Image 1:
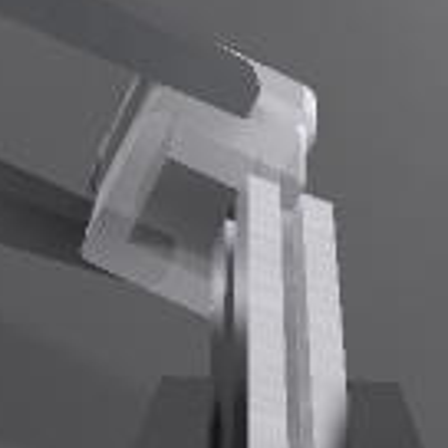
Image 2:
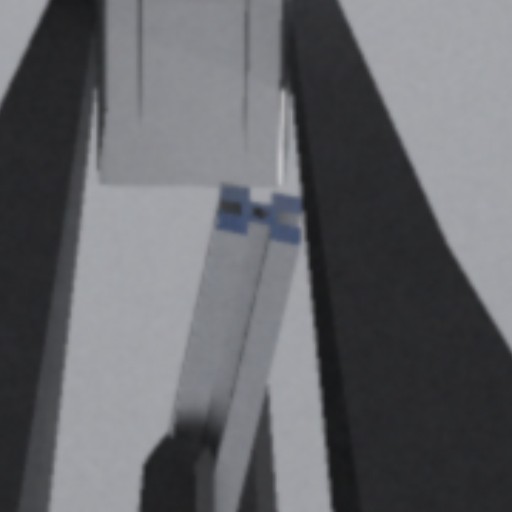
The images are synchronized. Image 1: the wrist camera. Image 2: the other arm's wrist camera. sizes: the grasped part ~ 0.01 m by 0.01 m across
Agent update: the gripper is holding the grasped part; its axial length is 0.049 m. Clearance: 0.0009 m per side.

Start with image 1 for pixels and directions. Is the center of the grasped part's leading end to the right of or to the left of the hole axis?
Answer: right

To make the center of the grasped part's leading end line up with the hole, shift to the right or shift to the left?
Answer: left

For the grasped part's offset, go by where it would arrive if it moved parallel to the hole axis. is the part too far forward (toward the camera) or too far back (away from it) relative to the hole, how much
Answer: too far forward, 5.2 mm

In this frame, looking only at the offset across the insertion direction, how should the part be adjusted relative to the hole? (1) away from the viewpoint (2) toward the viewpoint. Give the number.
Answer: 1

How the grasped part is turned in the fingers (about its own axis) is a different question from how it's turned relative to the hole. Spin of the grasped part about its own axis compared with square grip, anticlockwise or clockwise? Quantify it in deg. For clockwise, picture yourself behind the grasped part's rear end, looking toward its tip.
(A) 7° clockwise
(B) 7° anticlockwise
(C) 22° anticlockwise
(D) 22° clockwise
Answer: D

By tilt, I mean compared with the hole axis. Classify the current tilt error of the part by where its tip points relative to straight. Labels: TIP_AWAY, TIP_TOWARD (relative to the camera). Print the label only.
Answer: TIP_TOWARD

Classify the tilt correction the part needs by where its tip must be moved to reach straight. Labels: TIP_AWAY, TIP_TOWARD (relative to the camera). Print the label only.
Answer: TIP_AWAY

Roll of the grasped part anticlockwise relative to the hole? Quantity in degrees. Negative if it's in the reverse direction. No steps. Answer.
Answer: 3
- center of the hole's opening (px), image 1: (192, 221)
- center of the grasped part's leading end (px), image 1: (272, 224)
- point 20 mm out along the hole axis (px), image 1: (181, 287)
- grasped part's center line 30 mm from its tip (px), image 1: (276, 391)
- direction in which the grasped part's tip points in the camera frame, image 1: [0.00, -0.54, 0.84]
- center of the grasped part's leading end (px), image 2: (259, 213)
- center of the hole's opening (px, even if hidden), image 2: (192, 144)
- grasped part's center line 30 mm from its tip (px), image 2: (214, 408)
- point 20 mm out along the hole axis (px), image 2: (191, 300)
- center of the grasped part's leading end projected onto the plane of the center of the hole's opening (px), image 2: (261, 119)
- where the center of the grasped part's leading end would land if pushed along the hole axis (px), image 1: (273, 187)
